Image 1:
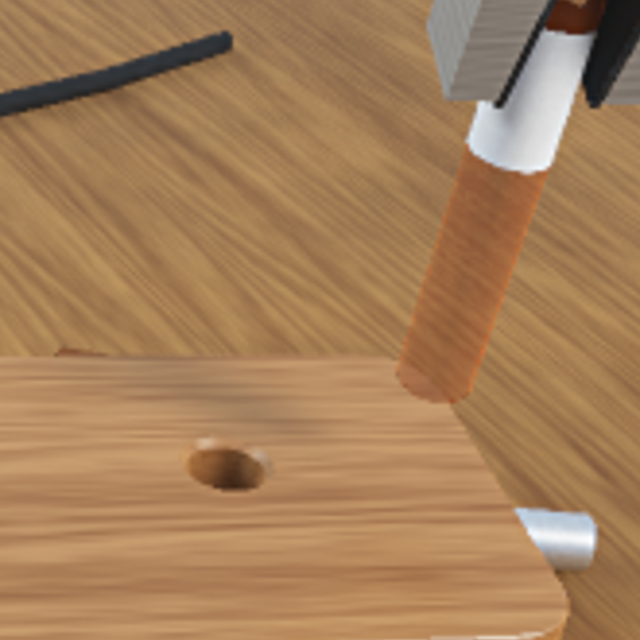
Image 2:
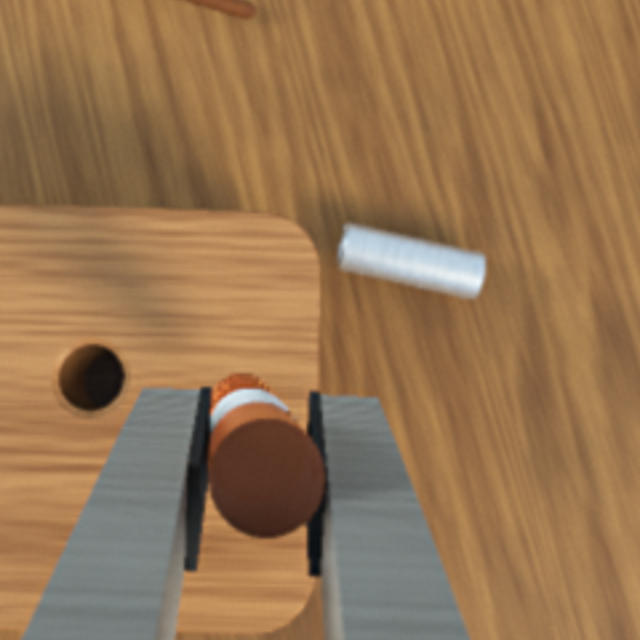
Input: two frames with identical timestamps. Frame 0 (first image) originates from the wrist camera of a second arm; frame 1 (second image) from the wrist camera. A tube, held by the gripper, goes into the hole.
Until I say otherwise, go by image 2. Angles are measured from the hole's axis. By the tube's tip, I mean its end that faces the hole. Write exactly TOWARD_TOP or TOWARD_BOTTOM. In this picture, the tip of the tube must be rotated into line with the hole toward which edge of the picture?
TOWARD_BOTTOM

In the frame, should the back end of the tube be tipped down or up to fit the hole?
up

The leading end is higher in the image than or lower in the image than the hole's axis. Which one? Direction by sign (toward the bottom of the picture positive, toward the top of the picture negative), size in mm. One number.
5.4

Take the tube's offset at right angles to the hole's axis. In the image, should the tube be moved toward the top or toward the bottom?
Top

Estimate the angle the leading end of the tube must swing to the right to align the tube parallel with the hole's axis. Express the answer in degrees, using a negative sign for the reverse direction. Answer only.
2

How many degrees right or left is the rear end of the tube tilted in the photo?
2° right.

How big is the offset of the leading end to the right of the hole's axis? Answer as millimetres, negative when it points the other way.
29.1
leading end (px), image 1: (432, 382)
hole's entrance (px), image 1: (226, 463)
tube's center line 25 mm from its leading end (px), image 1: (478, 242)
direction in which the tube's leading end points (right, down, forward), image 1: [-0.16, 0.73, 0.67]
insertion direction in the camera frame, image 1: [-0.12, 0.78, 0.62]
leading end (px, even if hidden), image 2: (241, 406)
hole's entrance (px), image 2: (90, 377)
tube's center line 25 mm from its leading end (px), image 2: (246, 421)
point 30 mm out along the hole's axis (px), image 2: (66, 373)
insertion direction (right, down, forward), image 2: [-0.03, 0.22, 0.97]
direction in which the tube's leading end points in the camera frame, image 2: [-0.06, 0.14, 0.99]
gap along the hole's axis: 17.4 mm
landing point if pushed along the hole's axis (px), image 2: (240, 405)
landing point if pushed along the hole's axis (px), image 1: (408, 476)
